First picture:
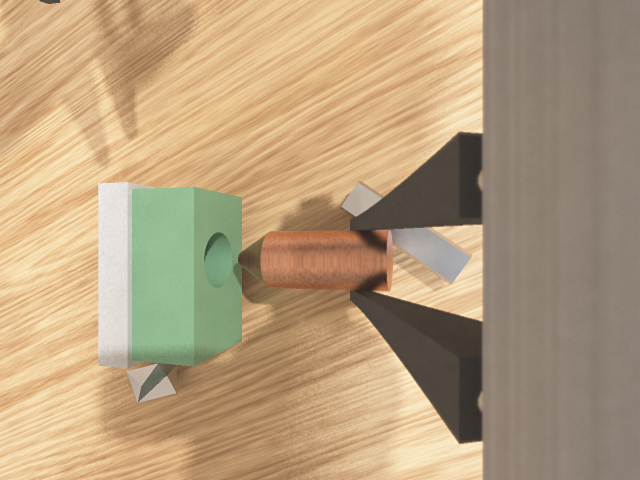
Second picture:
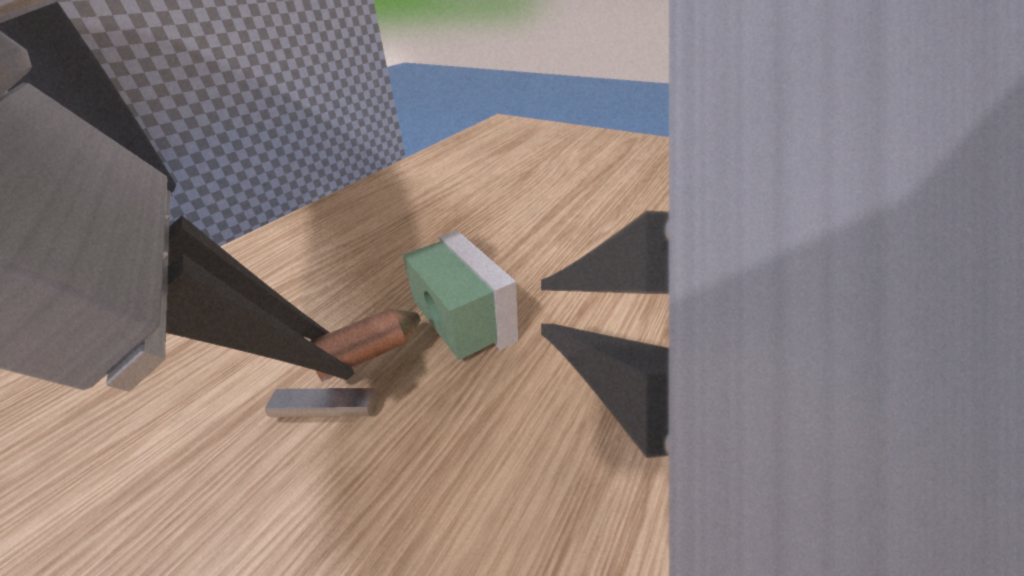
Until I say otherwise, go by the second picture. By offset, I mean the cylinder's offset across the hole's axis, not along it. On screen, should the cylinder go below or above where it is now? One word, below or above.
above
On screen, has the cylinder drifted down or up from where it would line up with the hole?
Down
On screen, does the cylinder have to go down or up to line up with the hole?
Up
